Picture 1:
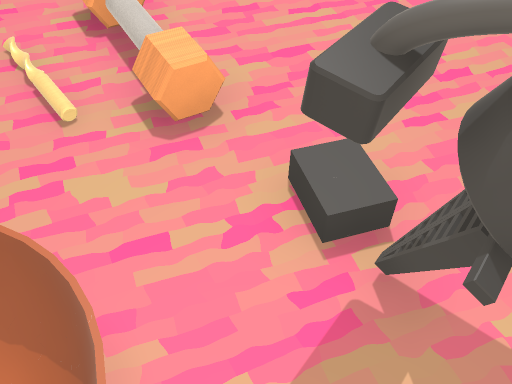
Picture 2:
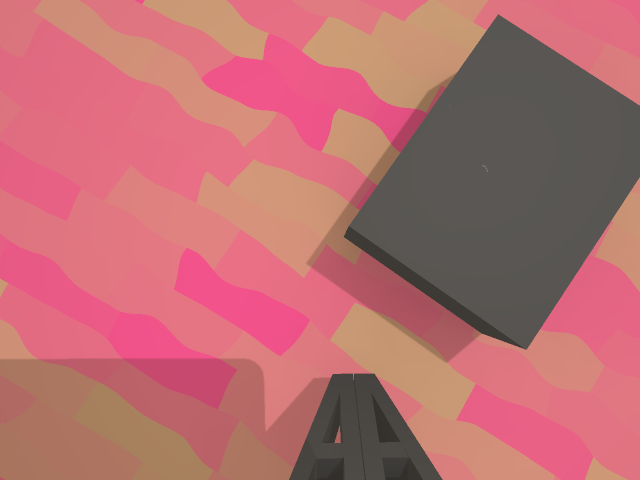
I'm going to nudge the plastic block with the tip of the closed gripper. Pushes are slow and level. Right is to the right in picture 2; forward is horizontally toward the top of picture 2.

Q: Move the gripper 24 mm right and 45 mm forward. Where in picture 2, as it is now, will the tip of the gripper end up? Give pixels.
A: (450, 199)

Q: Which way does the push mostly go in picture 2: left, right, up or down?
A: up

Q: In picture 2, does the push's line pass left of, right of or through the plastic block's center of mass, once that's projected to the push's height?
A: Left of it

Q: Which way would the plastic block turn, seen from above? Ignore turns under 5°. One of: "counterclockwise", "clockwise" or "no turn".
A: clockwise

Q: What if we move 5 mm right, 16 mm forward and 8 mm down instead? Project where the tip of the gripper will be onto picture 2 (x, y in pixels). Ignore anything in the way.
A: (370, 316)

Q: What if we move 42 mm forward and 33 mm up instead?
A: (365, 182)

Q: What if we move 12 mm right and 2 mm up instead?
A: (405, 391)
